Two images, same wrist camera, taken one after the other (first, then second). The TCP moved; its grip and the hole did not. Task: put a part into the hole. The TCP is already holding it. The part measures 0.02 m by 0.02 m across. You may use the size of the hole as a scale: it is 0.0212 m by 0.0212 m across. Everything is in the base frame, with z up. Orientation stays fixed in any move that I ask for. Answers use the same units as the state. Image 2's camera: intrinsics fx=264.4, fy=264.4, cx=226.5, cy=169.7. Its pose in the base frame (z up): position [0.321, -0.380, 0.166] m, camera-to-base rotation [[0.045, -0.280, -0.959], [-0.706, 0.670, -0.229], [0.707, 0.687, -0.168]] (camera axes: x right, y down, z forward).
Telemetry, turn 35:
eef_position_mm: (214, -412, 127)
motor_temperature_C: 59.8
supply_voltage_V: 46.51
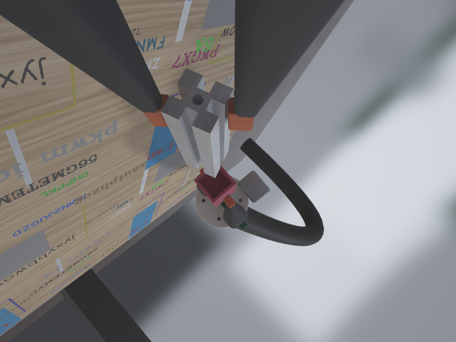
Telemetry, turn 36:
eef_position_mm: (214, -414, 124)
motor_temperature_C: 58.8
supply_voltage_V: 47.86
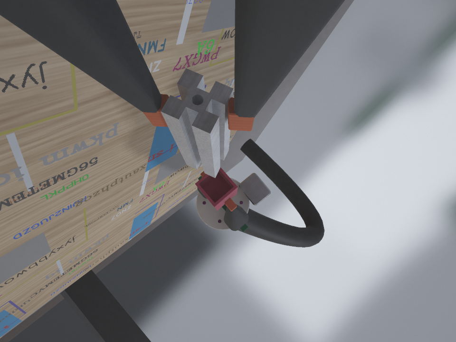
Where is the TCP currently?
(214, -414, 124)

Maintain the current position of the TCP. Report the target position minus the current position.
(0, 0, 0)

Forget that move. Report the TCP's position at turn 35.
(214, -412, 127)
